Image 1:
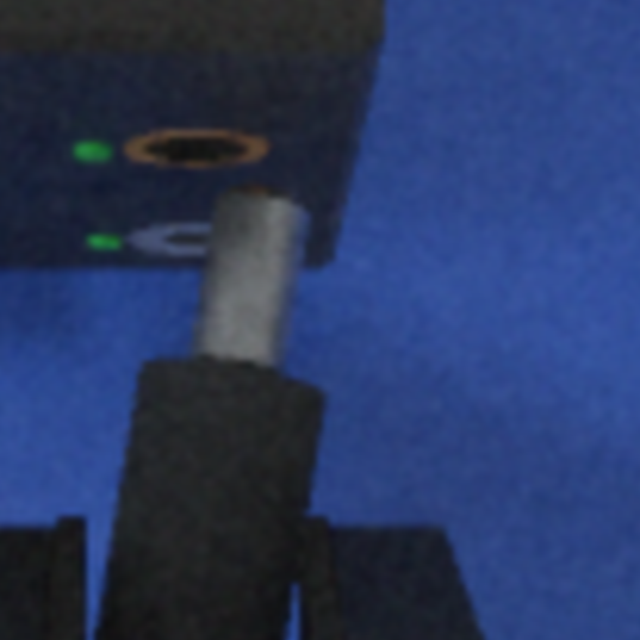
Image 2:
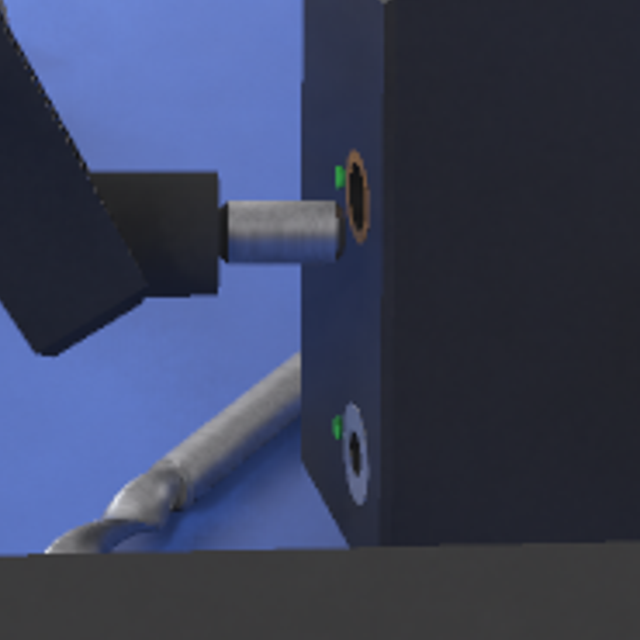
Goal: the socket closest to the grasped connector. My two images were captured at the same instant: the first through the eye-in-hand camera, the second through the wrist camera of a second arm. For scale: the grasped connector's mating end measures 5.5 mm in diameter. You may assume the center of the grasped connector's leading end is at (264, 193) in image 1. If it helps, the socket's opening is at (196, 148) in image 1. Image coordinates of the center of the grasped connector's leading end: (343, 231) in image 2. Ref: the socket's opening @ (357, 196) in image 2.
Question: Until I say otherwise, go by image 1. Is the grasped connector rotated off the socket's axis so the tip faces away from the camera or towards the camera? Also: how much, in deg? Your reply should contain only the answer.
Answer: Away, 1°
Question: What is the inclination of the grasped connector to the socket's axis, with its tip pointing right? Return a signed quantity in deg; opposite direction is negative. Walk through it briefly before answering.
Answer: Tip at (264, 193)
20 mm back along its center line: (207, 537)
If it were straight, that would be at (265, 542)
The difference has a component of 58.2 px left
At about 17.75 px/mm, that's 58.2 / 17.75 = 3.3 mm
Its tail end leans asin(3.3 / 20) = 9° that way, so its tip points right
Answer: +9
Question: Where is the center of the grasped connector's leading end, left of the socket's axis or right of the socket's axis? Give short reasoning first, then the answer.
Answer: Tip at (264, 193), socket at (196, 148)
Gap along the axis ≈ 2.2 mm
Pushed straight in, it lands at (264, 155)
Its miss has a component of 68.2 px right
Scale that way ≈ 17.6 px/mm
Offset = 68.2 / 17.6 = 3.9 mm
Answer: Right
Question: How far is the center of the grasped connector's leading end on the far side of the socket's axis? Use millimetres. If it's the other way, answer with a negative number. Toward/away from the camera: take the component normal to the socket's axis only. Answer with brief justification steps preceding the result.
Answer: Image 1: tip at (264, 193), socket at (196, 148)
Image 2: tip at (343, 231), socket at (357, 196)
Let g be the gap along the axis, d the offset away from image 1's camera, and s the offset to the right in image 1
s ≈ 3.9 mm
In image 1 it looks 2.6 mm out along the axis: 0.97 g + 0.24 d = 2.6
In image 2 it looks 2.9 mm across the axis (down is positive): 0.95 d + 0.31 s = 2.9
Solving: g = 2.2 mm, d = 1.8 mm
Answer: +1.8
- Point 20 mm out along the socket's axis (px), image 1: (196, 499)
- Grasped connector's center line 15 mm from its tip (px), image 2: (171, 233)
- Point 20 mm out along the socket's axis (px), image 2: (134, 214)
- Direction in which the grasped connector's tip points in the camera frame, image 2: [0.99, 0.01, 0.11]
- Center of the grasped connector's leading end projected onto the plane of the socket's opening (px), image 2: (368, 229)
